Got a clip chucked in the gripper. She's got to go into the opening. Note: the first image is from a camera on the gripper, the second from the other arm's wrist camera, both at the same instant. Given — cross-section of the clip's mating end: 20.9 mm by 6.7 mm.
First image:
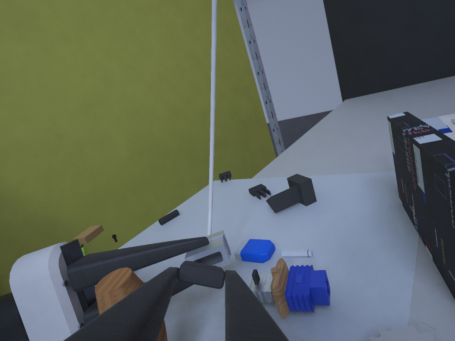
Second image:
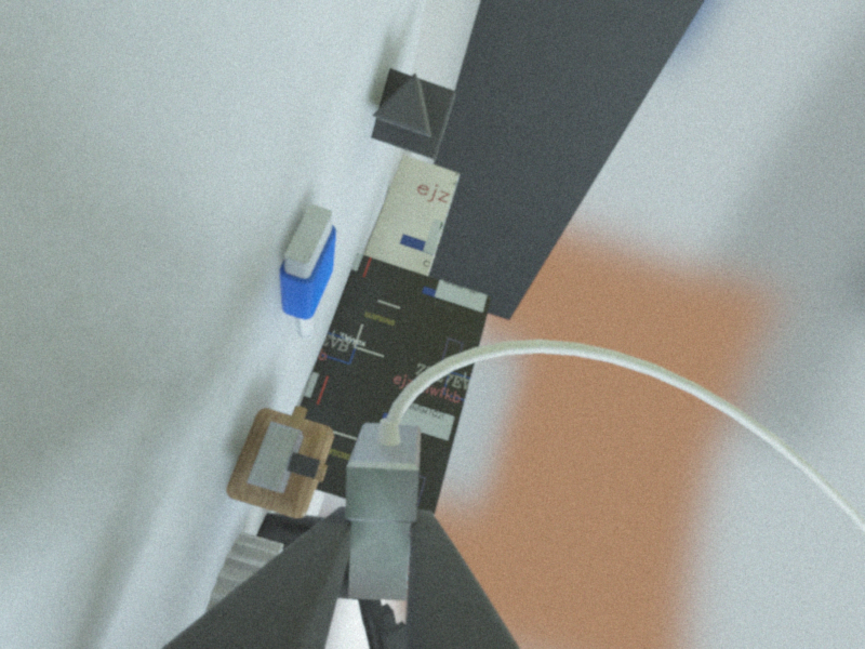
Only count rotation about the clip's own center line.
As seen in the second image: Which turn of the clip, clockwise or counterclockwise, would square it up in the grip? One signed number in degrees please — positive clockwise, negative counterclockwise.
7.7
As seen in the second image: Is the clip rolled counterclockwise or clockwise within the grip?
Counterclockwise
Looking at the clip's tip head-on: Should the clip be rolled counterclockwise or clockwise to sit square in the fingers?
Clockwise
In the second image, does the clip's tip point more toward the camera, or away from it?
Toward
